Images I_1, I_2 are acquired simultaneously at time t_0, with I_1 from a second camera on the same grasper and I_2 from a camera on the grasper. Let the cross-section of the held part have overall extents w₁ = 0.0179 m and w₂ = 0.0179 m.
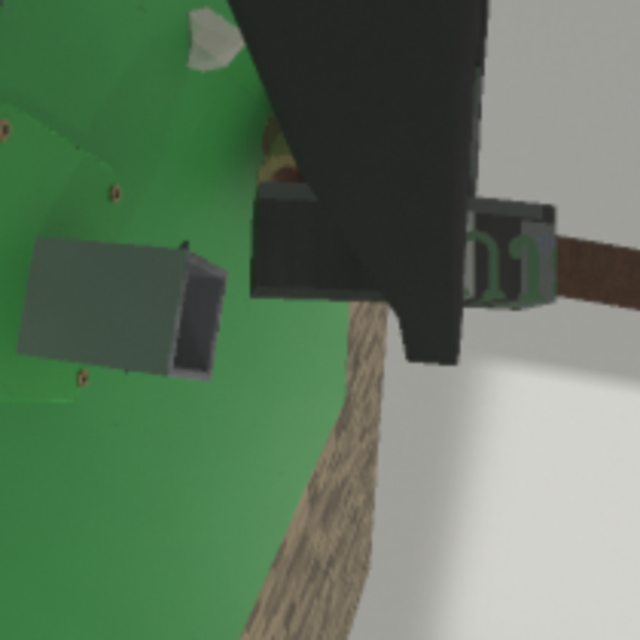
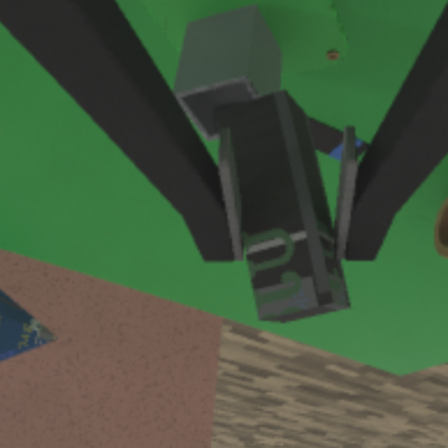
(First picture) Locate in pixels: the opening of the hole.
(200, 320)

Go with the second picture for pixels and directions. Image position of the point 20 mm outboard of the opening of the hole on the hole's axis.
(218, 167)

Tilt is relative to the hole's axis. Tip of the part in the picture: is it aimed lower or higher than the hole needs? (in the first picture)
lower

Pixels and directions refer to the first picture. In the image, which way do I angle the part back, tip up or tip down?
Tip up

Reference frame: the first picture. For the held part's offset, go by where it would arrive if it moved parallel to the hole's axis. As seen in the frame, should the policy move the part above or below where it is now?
Below

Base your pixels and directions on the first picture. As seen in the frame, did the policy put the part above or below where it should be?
Above

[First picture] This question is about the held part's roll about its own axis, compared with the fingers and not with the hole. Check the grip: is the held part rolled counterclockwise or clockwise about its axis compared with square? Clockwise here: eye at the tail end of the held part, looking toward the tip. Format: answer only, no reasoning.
Counterclockwise

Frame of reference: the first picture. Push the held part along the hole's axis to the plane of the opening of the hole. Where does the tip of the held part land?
(202, 237)

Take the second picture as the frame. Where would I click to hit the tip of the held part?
(263, 112)

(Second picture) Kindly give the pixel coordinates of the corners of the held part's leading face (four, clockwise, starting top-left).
(216, 112), (284, 88), (306, 114), (244, 134)

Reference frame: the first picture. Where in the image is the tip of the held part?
(253, 242)

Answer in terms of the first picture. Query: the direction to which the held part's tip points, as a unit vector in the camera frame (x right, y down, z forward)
[-0.97, 0.00, -0.23]

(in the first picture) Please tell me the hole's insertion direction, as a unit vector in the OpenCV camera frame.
[-0.98, -0.16, 0.11]

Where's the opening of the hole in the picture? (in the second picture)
(225, 111)

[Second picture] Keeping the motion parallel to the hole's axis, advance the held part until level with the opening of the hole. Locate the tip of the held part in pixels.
(265, 86)

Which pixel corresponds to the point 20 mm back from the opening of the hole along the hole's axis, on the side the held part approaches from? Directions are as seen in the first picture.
(304, 334)

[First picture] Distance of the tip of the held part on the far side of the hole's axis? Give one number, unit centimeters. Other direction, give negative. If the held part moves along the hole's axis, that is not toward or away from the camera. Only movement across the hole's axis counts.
-0.4

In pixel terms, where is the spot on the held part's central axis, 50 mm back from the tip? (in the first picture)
(522, 258)

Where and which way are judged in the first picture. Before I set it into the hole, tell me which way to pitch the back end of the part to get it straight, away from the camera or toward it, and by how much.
Toward the camera by 21°

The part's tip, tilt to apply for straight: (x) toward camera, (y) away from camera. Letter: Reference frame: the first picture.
y

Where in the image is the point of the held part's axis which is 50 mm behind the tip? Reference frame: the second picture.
(304, 301)
